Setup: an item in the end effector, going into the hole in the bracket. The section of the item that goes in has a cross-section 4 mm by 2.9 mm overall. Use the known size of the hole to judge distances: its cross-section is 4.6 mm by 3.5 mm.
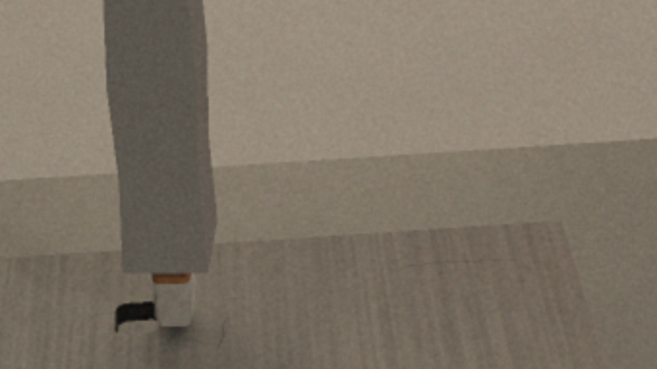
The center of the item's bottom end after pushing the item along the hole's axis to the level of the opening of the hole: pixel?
[176, 321]
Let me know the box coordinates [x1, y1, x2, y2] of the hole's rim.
[114, 300, 159, 335]
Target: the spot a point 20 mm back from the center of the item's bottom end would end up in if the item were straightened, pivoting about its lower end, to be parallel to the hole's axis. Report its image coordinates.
[152, 88]
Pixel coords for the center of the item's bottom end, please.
[176, 316]
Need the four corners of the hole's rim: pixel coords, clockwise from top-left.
[115, 303], [159, 300], [158, 332], [114, 335]
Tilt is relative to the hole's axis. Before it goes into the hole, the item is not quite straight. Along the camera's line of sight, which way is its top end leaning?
Away from the camera
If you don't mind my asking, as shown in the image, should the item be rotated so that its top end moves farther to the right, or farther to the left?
Its top end should move 2° farther to the left.
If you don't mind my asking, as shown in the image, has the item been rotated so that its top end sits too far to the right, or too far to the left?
Its top end sits 2° too far to the right.
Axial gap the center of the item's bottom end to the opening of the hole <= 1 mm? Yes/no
Yes
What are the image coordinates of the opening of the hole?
[137, 317]
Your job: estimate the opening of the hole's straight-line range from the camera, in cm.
16.1 cm
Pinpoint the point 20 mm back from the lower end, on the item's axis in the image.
[159, 83]
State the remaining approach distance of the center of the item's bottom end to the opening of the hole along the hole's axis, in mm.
1 mm
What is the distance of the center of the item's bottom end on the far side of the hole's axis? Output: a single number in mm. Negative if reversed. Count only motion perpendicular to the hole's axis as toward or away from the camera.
-1
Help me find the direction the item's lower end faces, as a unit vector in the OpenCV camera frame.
[-0.01, 0.86, 0.50]
